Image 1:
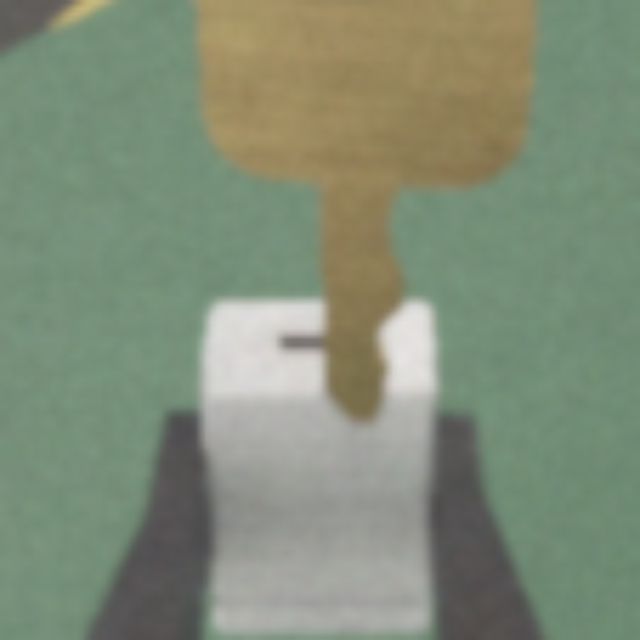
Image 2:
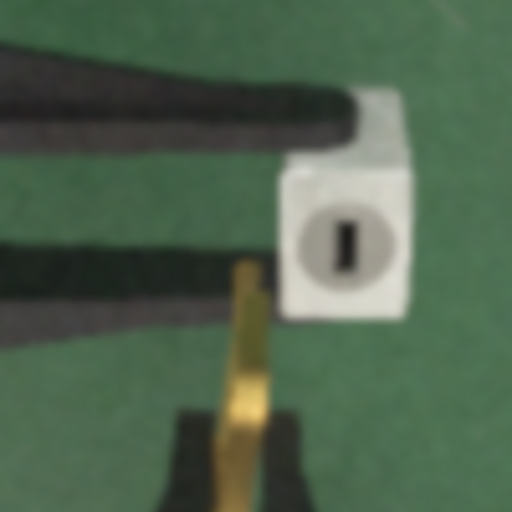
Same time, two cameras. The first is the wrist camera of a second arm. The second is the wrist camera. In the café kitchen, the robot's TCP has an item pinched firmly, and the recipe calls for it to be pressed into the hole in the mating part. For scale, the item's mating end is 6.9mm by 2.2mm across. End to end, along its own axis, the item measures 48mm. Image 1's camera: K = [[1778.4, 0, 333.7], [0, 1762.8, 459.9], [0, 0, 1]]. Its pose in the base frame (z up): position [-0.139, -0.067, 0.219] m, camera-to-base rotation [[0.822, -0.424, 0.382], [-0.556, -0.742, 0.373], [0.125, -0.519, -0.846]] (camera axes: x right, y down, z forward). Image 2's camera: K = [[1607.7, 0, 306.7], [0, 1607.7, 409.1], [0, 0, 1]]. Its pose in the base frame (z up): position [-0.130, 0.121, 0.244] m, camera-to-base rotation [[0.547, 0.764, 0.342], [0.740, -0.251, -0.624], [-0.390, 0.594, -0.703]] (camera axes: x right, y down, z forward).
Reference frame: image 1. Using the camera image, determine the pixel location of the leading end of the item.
(364, 417)

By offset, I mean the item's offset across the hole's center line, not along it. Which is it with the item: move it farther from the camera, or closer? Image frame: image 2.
Move it closer to the camera, 3.7 mm.

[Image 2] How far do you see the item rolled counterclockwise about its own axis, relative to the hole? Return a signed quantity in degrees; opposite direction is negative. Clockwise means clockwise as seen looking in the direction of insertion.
-7

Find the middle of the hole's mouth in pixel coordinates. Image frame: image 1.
(319, 343)

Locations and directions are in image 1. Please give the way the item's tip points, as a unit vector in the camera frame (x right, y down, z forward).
[0.01, 0.82, 0.57]

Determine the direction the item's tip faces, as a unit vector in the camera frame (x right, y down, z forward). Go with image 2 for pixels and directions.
[-0.01, -0.53, 0.84]

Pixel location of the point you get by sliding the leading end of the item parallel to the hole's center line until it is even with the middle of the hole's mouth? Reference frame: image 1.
(364, 418)

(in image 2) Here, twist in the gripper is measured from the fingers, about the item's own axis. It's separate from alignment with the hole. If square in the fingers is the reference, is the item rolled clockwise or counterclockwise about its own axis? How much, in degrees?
7 degrees clockwise

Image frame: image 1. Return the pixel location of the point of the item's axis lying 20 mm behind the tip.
(365, 209)

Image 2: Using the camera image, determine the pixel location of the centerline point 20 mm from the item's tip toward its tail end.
(242, 354)

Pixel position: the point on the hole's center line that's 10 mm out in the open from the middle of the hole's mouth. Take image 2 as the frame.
(348, 284)

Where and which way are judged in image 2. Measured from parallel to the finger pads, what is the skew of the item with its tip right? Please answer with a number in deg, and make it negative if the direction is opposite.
0

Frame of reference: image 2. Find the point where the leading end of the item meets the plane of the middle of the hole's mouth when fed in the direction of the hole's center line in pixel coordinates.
(246, 274)

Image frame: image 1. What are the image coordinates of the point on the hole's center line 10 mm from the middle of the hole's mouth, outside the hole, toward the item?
(318, 247)

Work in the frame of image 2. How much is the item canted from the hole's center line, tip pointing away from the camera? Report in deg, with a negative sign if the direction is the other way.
0

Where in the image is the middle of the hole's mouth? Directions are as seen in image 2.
(346, 247)

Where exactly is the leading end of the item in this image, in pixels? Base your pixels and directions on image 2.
(246, 275)
